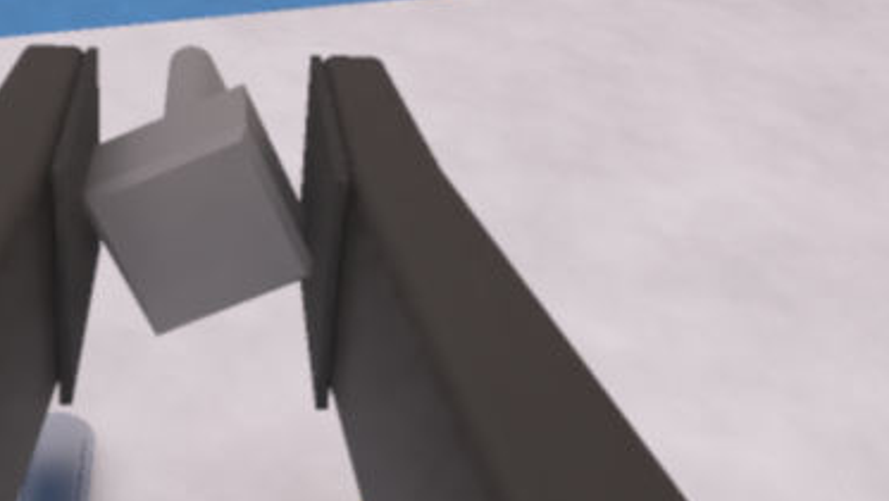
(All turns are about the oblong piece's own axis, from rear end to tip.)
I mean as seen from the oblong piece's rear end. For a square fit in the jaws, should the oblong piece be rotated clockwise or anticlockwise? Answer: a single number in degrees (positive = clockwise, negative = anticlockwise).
+26
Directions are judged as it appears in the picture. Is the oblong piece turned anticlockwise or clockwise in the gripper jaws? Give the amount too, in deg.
26° anticlockwise
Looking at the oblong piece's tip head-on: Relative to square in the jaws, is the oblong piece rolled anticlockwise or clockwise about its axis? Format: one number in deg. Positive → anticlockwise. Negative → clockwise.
-26
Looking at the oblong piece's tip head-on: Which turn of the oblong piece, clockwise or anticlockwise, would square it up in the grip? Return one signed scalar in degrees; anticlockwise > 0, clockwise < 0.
+26
